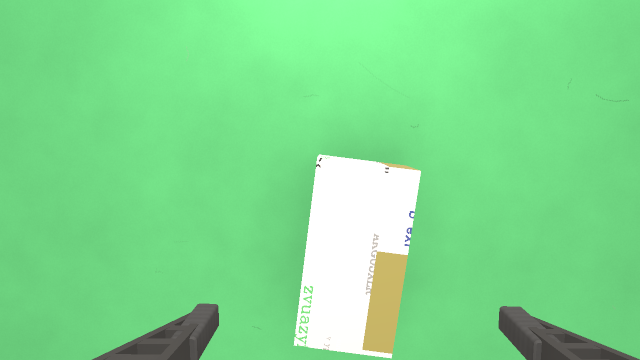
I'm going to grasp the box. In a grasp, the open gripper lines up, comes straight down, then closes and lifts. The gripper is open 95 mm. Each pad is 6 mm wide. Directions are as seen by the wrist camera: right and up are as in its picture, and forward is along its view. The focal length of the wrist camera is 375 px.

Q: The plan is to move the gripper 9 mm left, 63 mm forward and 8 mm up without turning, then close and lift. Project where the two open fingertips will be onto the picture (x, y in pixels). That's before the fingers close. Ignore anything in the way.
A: (233, 255) and (420, 256)

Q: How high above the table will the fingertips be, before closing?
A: 22 mm

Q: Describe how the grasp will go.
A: It's held firmly, and lifts cleanly.

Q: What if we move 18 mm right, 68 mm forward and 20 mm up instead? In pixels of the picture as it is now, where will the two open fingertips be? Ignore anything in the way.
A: (288, 230) and (471, 231)

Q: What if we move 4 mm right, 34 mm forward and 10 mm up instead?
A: (250, 262) and (470, 263)

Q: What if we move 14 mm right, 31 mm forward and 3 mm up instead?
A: (271, 281) and (496, 283)

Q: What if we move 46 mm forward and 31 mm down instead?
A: (245, 345) and (451, 348)

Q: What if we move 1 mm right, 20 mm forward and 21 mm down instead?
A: (234, 349) and (475, 352)

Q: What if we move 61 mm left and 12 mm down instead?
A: (42, 349) and (318, 352)
